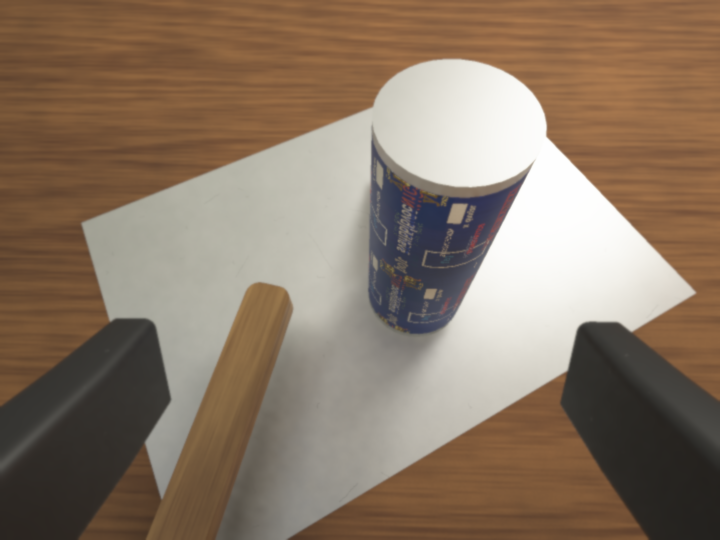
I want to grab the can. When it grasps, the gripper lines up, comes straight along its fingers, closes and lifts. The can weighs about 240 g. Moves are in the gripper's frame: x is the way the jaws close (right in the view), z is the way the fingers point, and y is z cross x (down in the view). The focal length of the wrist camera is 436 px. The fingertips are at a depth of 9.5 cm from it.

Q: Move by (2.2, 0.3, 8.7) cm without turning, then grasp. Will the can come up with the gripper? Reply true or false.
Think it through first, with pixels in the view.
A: Open fingertips: (312, 242) and (530, 244)
Their height above the table: 8.0 cm
Way in: clear.
The fingers overlap it by 2.6 cm from their tips.
Width at the pads: 5.0 cm
Once gripped, the pads press on it about 15° from head-on.
Weight: about 240 g
Center of mass: (429, 232)
The pads can hold that.
Answer: true

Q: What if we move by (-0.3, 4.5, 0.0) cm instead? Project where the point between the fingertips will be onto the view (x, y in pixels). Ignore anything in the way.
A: (352, 509)

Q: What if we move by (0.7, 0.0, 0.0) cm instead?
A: (399, 366)
